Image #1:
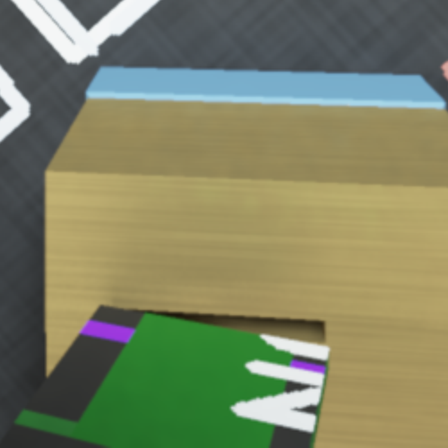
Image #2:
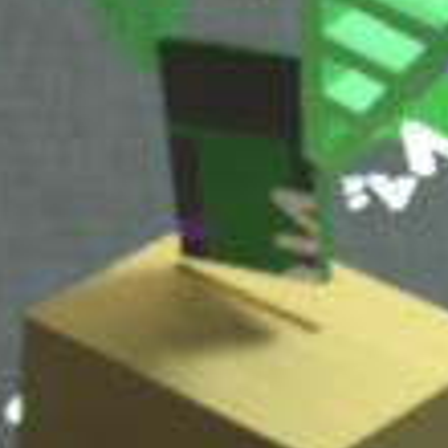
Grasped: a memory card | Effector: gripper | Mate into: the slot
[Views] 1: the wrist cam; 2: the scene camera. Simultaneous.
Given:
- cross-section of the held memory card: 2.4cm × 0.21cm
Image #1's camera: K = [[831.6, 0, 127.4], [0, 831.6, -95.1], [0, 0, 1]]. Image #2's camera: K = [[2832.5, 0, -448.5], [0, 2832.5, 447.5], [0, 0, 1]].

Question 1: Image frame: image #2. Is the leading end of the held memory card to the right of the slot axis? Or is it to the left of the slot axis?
right
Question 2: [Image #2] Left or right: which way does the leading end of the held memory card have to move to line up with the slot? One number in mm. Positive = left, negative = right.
1
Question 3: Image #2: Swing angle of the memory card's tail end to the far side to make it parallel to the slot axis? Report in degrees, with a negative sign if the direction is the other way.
-7
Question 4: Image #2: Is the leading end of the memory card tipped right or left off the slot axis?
right
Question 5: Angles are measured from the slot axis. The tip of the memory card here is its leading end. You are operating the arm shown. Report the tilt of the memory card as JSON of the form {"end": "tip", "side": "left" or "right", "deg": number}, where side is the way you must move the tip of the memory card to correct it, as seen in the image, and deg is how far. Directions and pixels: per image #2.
{"end": "tip", "side": "left", "deg": 11}
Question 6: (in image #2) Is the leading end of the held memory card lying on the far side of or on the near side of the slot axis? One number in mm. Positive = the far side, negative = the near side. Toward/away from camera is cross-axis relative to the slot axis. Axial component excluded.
1
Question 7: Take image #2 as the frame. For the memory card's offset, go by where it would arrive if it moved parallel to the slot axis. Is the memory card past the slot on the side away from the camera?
Yes
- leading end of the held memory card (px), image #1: (209, 333)
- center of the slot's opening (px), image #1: (209, 324)
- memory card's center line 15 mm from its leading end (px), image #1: (167, 427)
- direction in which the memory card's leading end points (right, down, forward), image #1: [0.33, -0.05, 0.94]
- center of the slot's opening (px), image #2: (245, 296)
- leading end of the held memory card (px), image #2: (254, 269)
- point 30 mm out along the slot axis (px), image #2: (267, 99)
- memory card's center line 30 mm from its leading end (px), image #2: (233, 59)
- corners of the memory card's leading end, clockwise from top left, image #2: (180, 258), (190, 252), (332, 281), (322, 286)
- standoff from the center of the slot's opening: 4 mm
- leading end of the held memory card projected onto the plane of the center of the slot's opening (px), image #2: (251, 293)
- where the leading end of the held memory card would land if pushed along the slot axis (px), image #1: (210, 313)
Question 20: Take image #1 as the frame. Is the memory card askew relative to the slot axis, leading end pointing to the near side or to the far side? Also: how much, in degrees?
near side, 1 deg
